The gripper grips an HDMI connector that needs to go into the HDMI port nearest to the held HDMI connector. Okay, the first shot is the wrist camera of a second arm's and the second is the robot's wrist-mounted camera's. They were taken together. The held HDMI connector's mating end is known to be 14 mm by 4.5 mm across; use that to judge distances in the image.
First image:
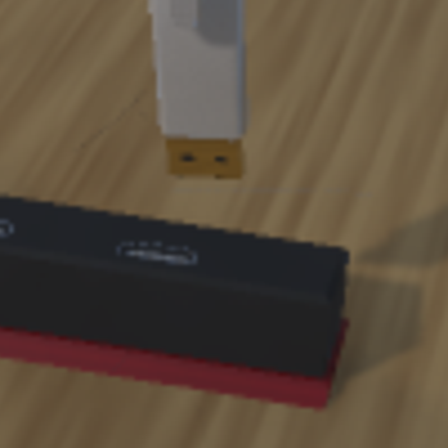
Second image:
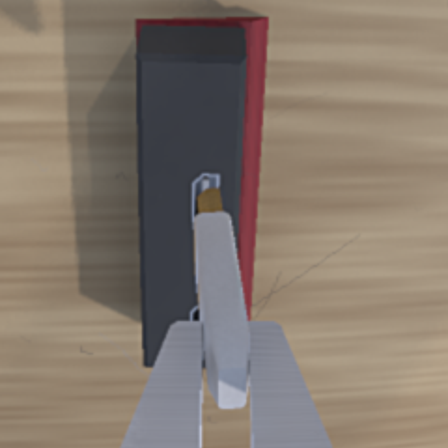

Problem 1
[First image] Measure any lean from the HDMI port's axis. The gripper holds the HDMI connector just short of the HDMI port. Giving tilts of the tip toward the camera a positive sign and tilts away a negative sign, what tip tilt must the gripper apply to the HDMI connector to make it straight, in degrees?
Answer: +4°
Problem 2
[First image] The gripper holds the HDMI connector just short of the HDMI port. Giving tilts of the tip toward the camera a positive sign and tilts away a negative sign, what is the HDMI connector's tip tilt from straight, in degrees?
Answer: -4°
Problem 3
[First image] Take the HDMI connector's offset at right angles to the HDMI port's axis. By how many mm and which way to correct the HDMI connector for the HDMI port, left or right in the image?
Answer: 9 mm left
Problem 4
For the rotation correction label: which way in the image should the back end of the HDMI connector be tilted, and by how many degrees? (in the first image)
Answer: Right, 6°
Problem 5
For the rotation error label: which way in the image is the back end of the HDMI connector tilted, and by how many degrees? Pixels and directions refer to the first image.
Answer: Left, 6°
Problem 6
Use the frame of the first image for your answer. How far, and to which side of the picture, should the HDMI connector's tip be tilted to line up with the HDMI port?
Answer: 6° to the left
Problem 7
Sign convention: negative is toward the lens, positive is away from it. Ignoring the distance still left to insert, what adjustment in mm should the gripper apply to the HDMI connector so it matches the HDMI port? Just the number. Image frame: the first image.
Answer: 3
